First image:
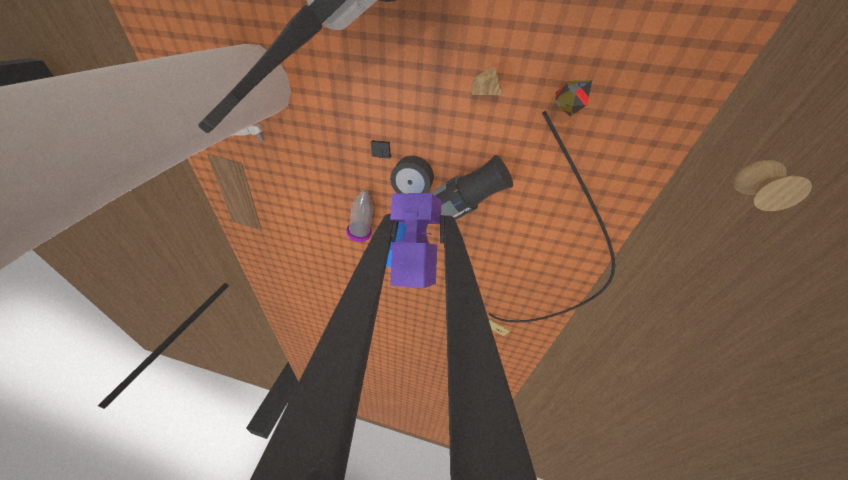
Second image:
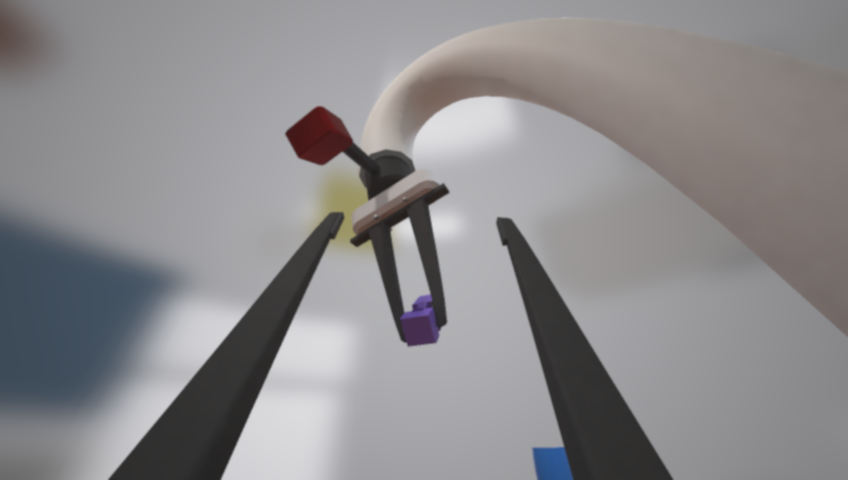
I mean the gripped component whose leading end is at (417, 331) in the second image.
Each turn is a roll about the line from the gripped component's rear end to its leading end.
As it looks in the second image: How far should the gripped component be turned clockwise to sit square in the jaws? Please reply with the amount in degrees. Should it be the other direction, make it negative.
-15
